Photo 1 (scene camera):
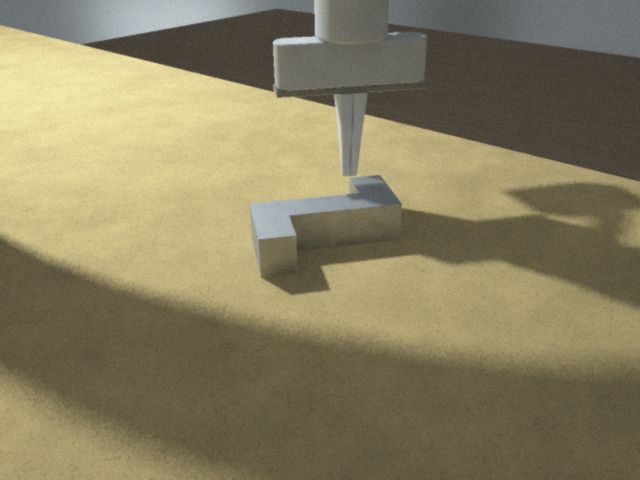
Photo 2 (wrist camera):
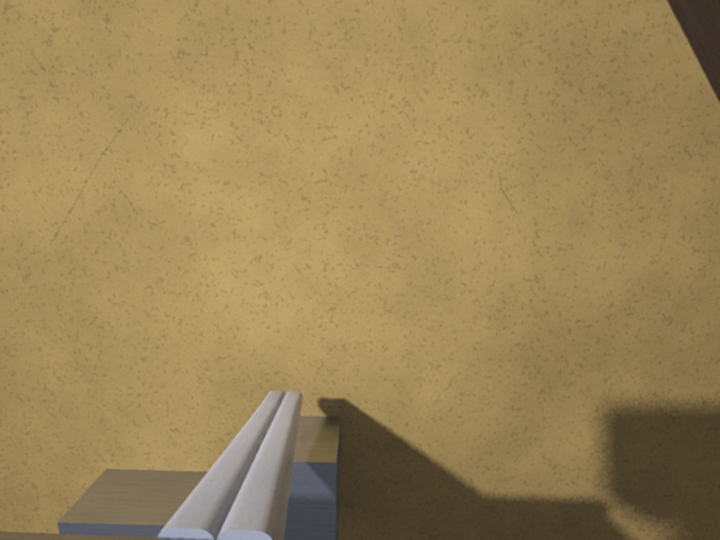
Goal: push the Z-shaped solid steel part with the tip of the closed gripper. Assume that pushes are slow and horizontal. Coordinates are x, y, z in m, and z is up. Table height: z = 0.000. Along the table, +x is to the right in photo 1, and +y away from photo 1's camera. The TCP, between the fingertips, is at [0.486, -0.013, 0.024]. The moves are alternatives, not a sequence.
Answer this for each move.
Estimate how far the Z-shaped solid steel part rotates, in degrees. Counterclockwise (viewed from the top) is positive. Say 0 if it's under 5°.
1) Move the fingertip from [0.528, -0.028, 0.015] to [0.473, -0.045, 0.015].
19
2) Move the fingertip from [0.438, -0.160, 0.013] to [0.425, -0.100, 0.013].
-25
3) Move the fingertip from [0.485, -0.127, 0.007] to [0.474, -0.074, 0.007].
20
